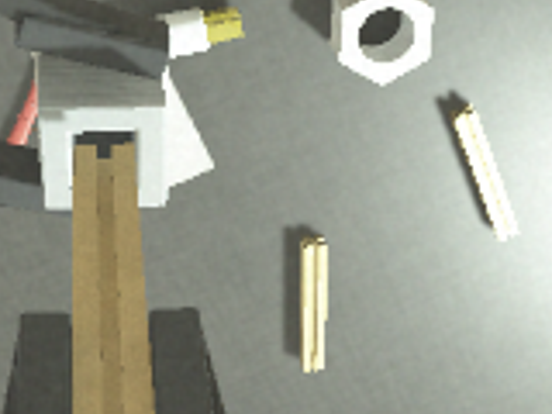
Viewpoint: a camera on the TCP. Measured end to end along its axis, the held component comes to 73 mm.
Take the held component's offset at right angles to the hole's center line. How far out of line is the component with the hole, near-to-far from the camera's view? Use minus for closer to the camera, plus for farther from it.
-3.9 mm
